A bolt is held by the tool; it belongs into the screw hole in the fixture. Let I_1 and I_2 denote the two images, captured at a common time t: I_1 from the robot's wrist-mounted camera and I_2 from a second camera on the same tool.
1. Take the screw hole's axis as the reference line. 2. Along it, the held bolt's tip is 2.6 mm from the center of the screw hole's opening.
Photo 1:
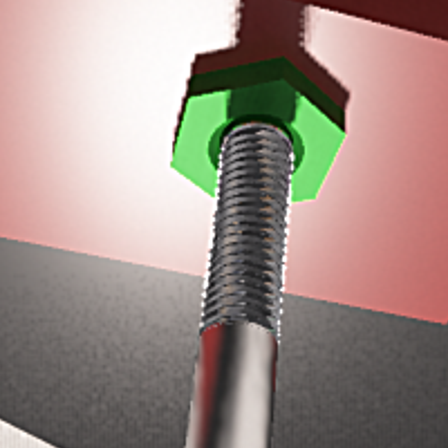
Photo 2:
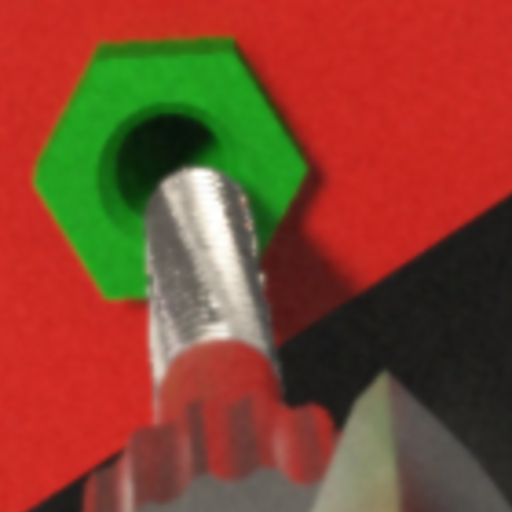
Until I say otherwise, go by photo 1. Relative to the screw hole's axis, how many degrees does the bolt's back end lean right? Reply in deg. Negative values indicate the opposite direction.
-3

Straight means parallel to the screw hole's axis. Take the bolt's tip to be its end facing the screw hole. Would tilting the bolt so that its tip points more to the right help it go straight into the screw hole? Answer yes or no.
no

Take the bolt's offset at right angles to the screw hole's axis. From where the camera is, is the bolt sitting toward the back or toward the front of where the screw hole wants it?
front

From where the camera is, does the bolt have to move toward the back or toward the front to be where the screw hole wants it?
back

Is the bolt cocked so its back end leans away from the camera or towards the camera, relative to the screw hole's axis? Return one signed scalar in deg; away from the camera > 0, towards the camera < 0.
-1
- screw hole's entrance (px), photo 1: (255, 151)
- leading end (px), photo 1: (257, 149)
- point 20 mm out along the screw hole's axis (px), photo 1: (250, 293)
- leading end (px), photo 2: (197, 220)
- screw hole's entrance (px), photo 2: (170, 176)
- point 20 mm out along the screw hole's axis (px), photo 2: (169, 307)
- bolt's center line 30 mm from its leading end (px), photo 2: (223, 436)
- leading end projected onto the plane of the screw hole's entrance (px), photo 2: (197, 204)
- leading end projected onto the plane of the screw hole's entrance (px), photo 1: (258, 131)

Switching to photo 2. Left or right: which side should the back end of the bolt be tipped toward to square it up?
Left

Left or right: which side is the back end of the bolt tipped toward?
Right
